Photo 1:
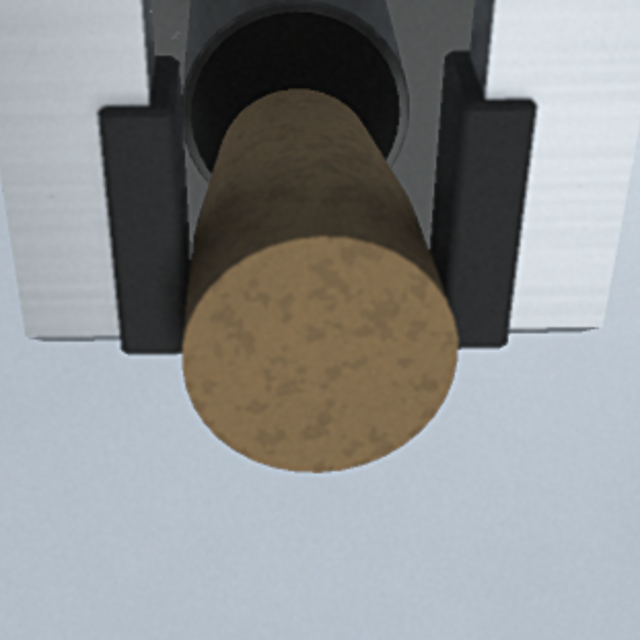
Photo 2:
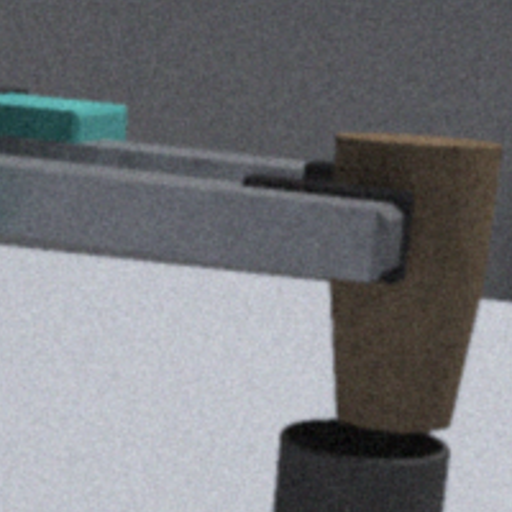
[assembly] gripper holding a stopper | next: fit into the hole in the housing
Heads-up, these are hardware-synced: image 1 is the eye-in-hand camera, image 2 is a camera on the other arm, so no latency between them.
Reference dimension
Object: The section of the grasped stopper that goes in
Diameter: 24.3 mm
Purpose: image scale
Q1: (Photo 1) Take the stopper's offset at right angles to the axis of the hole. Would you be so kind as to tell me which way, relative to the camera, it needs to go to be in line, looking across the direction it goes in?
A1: Toward the camera

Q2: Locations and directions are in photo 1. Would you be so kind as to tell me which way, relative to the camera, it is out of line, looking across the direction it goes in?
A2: Away from the camera

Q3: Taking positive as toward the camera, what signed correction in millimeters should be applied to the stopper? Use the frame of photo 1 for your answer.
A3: +4.2 mm
